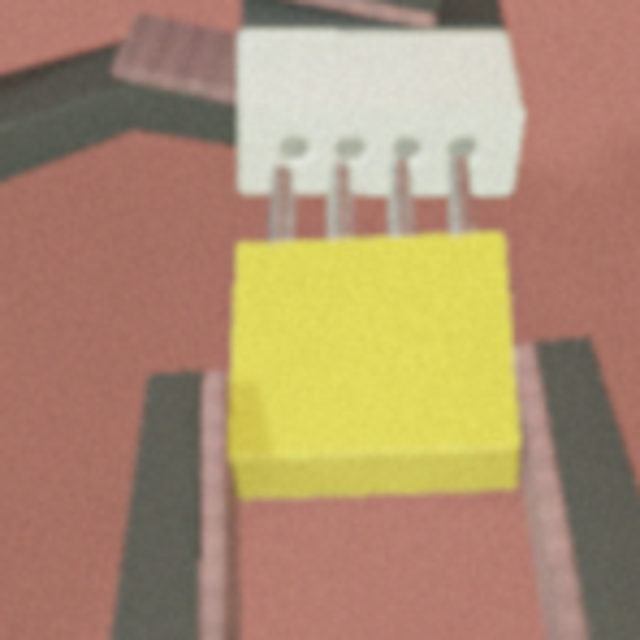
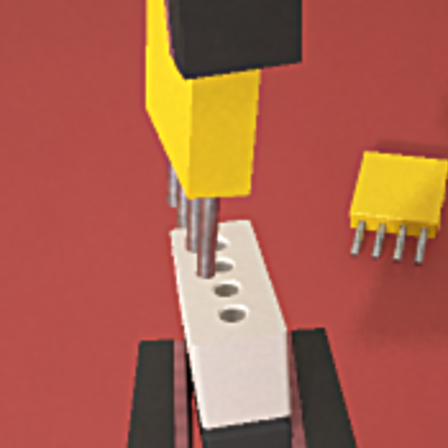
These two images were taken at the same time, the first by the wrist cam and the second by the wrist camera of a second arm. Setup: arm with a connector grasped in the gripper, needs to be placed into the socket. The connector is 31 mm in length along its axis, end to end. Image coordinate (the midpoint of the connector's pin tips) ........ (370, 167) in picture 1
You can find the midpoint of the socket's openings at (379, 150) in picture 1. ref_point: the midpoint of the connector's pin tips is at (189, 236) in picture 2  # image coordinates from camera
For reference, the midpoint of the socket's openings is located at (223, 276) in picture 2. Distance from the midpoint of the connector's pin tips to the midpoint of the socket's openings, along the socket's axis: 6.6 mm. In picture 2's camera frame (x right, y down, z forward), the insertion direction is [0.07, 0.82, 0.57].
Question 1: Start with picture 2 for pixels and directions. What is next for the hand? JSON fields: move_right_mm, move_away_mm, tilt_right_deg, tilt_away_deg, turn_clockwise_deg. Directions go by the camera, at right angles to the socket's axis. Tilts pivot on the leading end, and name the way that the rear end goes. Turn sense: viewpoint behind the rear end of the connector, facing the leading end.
{"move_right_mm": 3.3, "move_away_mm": 1.6, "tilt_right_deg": -8, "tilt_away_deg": 1, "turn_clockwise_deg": 6}
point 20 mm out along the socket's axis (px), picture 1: (393, 303)
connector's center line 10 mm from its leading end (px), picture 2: (193, 153)
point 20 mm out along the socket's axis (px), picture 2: (207, 112)
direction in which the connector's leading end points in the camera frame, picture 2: [-0.07, 0.81, 0.58]
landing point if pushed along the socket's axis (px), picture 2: (195, 287)
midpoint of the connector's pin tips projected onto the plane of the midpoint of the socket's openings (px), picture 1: (366, 120)

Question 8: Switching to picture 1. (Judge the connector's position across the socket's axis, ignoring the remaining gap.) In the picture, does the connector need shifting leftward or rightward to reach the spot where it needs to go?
It needs shifting rightward.

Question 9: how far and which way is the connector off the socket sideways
1 mm left

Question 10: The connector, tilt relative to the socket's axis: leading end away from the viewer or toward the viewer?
toward

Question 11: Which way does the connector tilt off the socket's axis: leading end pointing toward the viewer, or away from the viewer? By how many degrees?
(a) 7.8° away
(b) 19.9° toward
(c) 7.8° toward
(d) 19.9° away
c
